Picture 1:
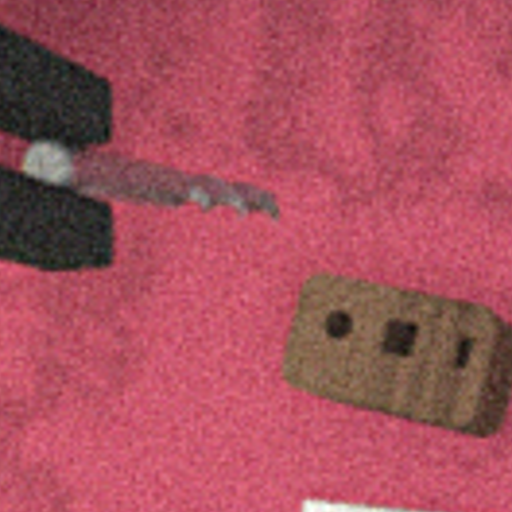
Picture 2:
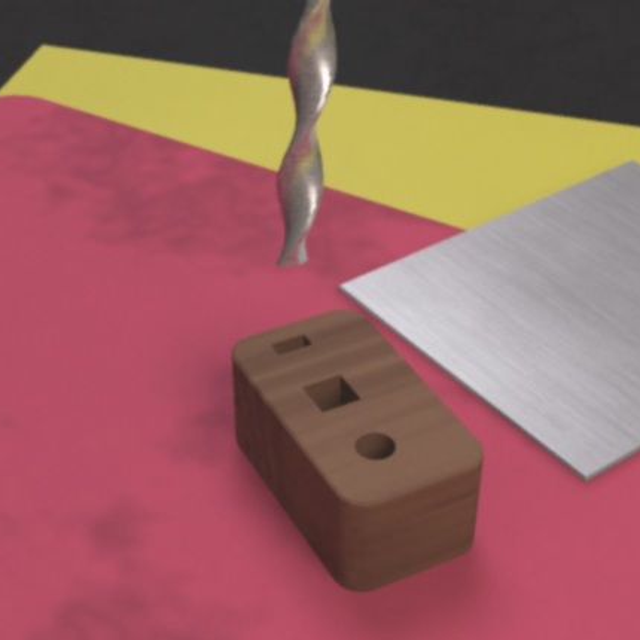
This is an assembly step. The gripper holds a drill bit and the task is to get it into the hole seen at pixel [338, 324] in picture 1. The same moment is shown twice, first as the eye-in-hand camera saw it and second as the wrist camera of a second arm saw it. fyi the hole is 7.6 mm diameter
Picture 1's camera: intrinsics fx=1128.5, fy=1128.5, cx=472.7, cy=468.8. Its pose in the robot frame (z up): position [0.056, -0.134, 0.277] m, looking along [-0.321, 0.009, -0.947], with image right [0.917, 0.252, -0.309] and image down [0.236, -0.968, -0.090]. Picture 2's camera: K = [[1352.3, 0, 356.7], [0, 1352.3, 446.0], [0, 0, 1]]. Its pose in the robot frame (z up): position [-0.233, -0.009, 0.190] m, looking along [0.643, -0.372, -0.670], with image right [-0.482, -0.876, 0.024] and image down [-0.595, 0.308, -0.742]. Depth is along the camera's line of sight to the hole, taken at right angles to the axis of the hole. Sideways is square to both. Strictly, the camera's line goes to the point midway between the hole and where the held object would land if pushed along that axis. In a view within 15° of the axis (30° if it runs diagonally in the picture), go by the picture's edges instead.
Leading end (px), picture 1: (271, 206)
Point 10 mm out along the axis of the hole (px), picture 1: (320, 315)
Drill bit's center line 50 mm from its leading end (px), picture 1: (168, 187)
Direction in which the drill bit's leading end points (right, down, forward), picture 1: [0.18, -0.16, 0.97]
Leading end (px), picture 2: (291, 261)
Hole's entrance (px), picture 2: (375, 446)
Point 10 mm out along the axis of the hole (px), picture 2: (377, 404)
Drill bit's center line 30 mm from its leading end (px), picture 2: (311, 68)
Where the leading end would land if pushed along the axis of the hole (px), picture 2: (294, 470)
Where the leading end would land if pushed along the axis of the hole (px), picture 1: (358, 262)
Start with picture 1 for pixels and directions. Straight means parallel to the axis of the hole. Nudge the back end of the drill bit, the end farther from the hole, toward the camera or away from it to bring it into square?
Away from it
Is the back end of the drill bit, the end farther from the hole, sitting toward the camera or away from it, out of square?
Toward the camera
